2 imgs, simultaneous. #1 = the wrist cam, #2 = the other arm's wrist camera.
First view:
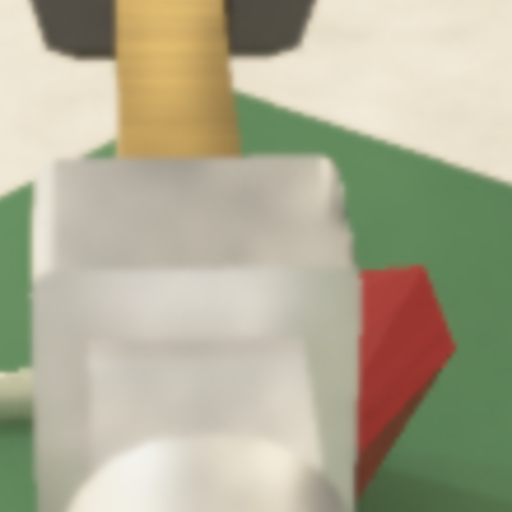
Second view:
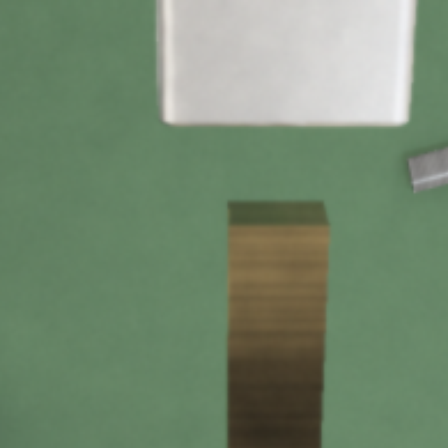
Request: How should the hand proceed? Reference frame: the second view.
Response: It's lined up and straight, so slide it straight on.
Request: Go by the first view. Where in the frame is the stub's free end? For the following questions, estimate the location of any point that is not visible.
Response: (182, 242)
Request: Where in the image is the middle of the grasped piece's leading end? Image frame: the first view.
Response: (186, 297)
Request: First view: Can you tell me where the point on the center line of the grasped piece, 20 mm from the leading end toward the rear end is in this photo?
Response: (199, 473)
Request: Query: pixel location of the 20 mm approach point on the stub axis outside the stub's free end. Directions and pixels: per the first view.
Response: (193, 404)
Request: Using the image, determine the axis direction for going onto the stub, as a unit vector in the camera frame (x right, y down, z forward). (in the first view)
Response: [-0.02, -0.54, 0.84]
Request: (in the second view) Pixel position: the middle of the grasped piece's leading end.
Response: (279, 102)
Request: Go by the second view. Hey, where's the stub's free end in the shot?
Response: (277, 213)
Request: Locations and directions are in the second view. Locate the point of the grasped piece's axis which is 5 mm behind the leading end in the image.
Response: (281, 20)
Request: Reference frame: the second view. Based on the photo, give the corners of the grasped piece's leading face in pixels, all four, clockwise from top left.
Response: (164, 81), (385, 80), (411, 127), (157, 127)
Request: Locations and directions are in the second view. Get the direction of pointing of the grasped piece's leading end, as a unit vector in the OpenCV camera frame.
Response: [0.00, 0.87, 0.49]
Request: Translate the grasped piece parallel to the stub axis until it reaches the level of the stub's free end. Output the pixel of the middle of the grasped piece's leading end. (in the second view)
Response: (277, 212)
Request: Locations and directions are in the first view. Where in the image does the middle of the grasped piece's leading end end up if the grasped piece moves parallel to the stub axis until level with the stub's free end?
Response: (182, 243)
